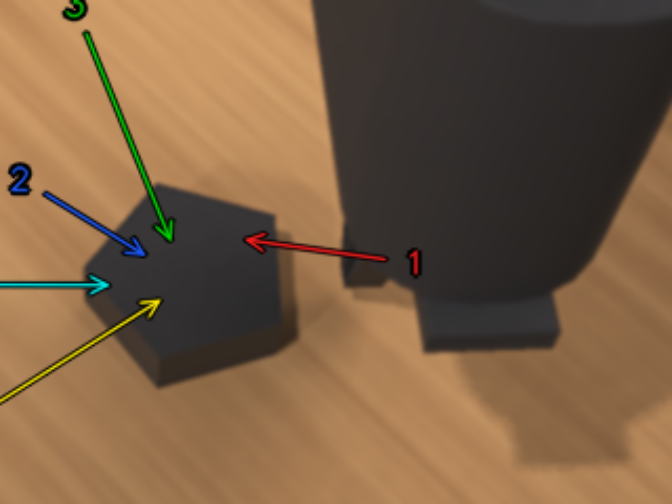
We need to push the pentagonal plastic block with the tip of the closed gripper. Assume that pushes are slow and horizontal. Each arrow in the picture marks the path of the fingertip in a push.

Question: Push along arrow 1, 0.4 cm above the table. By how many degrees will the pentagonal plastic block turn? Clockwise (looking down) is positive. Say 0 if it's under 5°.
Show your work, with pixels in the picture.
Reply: The push goes from (385, 259) to (247, 240).
In the picture, it goes mostly left.
The center of mass is at (189, 284). Projected to the push's height, it's at (189, 289).
The push's line passes above the center of mass.
Pushing left, above the center of mass, turns it counterclockwise.
Answer: -13
